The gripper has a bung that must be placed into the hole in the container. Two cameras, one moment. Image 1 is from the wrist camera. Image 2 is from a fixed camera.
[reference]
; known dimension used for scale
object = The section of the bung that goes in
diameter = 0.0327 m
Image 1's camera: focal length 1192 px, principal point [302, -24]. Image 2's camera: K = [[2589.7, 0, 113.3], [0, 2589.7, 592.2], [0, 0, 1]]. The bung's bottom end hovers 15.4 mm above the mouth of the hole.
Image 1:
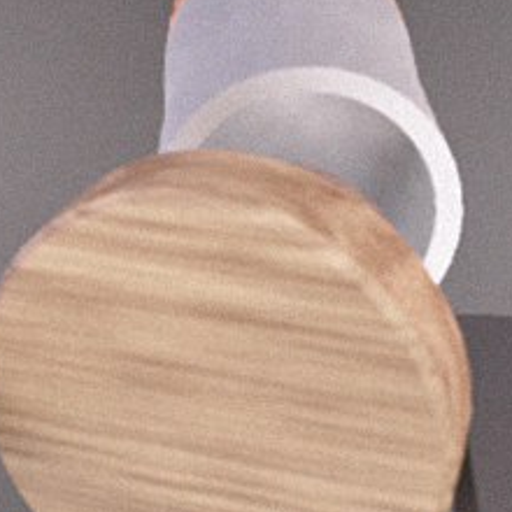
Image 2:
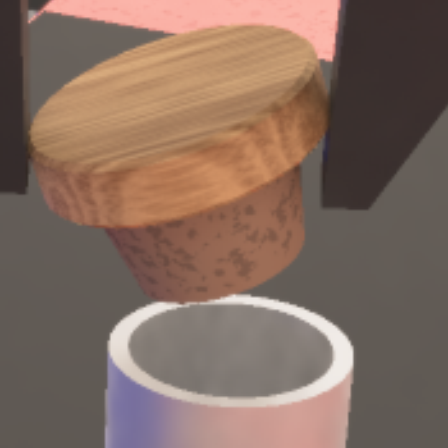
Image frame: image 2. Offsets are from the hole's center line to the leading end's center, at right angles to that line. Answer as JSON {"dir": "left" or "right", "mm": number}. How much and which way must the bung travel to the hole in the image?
{"dir": "right", "mm": 2.4}
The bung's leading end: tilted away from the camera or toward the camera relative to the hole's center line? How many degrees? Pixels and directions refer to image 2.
2° away
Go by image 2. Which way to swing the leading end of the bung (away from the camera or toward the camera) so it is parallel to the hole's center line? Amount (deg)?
2° toward
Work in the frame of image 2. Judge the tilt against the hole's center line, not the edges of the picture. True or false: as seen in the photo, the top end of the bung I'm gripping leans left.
True
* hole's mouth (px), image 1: [306, 215]
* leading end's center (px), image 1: [293, 272]
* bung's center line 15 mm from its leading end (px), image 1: [250, 343]
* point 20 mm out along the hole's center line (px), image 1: [316, 296]
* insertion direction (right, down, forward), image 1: [-0.05, -0.25, 0.97]
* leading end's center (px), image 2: [221, 258]
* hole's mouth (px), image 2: [231, 348]
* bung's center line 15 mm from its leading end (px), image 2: [194, 174]
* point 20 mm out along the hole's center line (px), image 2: [238, 233]
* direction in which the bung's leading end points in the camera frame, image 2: [0.30, 0.80, 0.52]
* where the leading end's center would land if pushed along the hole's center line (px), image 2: [216, 347]
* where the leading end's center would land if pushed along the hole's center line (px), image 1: [288, 212]
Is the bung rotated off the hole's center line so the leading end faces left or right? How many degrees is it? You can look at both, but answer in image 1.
19° right
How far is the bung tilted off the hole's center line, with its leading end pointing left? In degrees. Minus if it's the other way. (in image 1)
-19
